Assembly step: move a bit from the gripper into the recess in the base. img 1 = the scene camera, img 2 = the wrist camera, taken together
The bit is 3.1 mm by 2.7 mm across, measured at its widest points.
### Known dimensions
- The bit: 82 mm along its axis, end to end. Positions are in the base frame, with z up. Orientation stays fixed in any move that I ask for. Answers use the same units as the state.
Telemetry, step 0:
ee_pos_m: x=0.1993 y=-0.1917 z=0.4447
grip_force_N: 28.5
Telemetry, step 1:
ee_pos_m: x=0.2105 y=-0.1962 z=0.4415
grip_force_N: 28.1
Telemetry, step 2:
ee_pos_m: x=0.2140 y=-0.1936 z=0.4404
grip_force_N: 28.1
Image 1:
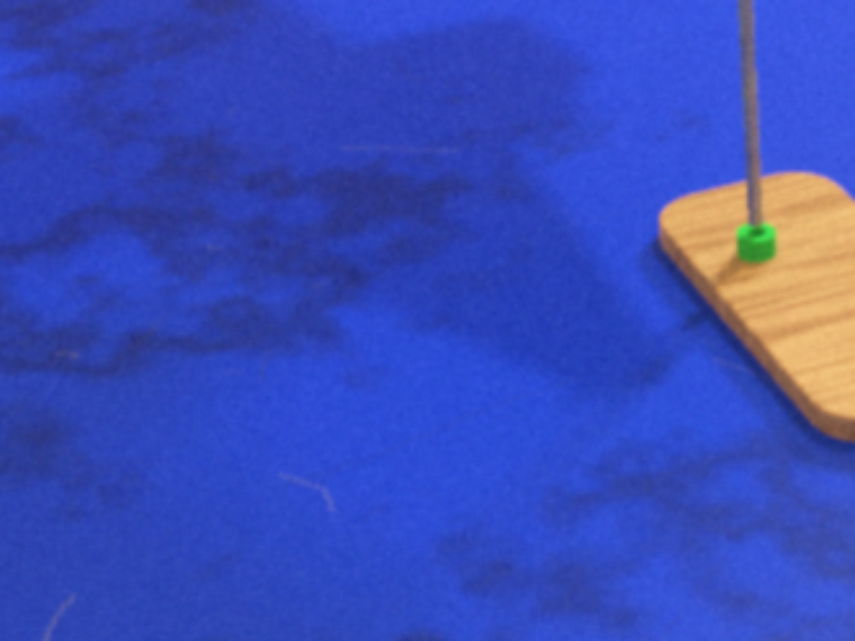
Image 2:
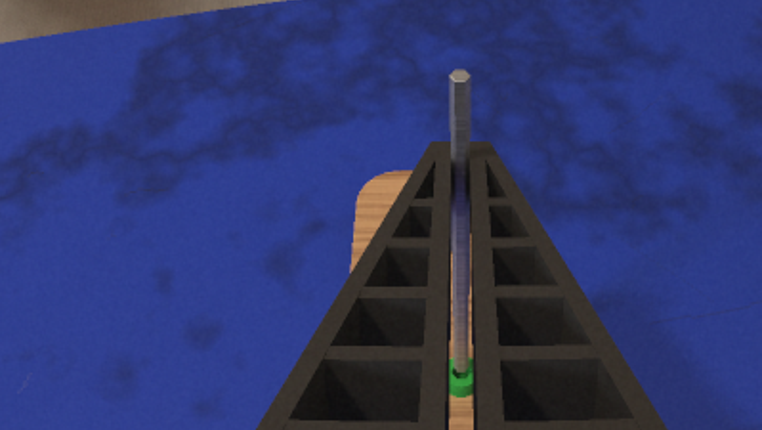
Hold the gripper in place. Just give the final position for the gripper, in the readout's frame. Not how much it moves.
x=0.2140 y=-0.1936 z=0.4404
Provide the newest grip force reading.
28.1 N
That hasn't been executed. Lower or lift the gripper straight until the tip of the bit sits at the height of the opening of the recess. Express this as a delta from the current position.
x=0.0000 y=0.0000 z=-0.0016
